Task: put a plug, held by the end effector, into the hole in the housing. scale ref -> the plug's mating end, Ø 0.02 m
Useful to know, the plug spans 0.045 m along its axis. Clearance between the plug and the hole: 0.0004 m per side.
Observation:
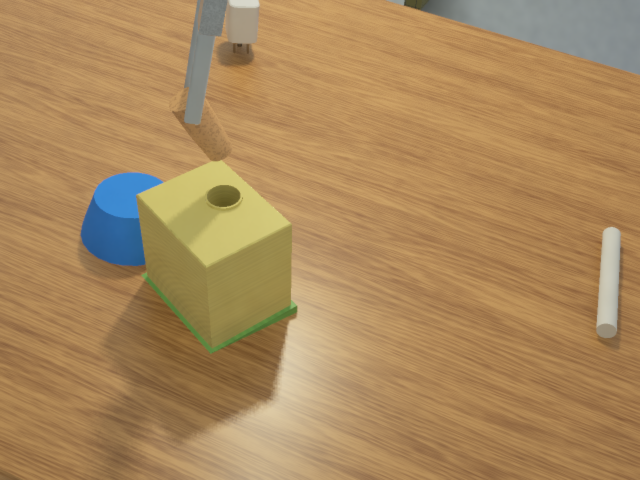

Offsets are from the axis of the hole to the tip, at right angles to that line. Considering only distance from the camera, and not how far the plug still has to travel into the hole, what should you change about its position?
Move it closer to the camera
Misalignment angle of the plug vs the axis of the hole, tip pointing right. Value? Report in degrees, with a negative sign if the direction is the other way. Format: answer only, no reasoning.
25.4
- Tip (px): [220, 151]
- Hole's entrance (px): [223, 195]
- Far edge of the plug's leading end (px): [220, 143]
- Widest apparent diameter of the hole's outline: 34 px
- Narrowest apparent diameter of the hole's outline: 22 px
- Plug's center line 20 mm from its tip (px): [205, 128]
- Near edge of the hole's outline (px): [224, 207]
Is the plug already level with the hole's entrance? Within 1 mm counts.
No
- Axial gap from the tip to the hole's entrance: 21 mm
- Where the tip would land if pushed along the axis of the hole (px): [222, 177]
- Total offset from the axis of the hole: 17 mm
